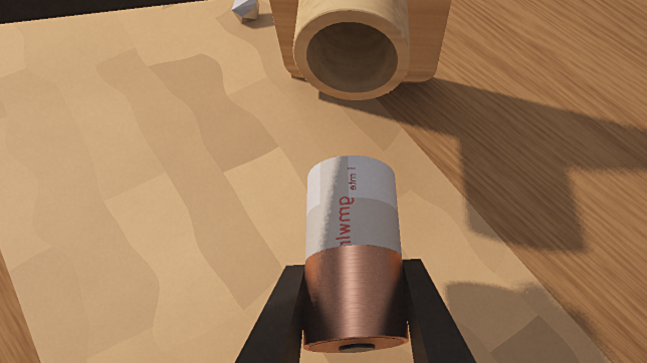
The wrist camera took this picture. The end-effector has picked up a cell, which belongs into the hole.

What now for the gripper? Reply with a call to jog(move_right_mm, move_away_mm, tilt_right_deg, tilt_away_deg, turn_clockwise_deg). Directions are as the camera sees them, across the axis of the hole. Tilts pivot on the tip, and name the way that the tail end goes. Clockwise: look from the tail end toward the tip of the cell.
jog(-1.0, -22.4, -3, 0, 0)
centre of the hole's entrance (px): (352, 61)
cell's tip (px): (351, 178)
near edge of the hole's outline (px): (353, 22)
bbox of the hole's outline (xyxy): [306, 22, 397, 92]
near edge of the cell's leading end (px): (352, 154)
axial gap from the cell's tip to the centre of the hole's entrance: 38.1 mm
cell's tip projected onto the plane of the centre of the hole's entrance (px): (354, 101)
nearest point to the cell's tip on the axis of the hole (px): (350, 144)
